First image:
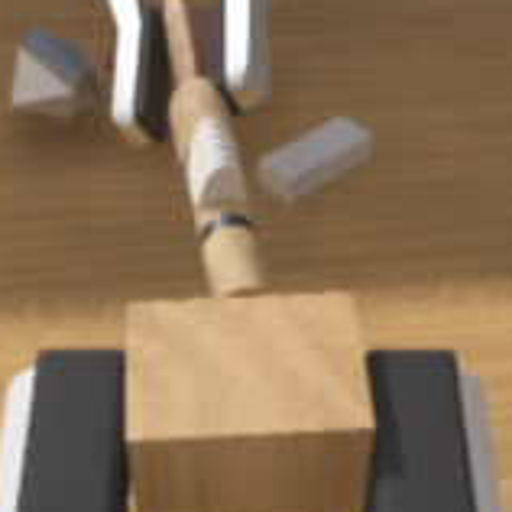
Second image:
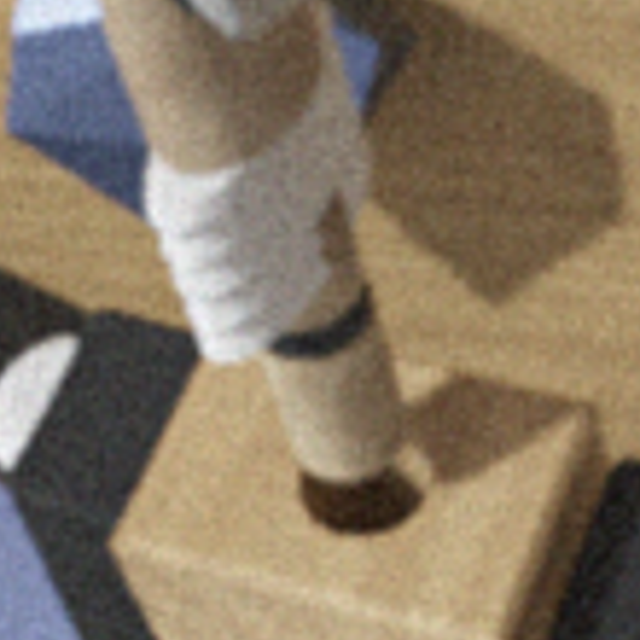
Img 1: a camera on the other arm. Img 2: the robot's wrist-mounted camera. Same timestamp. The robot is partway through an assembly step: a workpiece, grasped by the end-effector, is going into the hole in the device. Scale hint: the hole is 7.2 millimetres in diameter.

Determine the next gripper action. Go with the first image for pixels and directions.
Swing the workpiece's rear end 6 degrees right and 6 degrees towards the camera, pivoting on its tip. Then slide it straight in.
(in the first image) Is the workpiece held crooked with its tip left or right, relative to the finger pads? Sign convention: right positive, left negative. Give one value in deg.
14
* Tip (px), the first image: (245, 308)
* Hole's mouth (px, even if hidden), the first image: (247, 340)
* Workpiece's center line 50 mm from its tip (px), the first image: (184, 51)
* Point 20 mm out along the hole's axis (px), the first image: (236, 202)
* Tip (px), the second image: (353, 435)
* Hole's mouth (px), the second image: (365, 477)
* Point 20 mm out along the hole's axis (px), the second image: (300, 265)
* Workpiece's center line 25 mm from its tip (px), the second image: (234, 85)
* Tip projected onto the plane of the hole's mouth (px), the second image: (366, 476)
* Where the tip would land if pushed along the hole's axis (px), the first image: (247, 340)
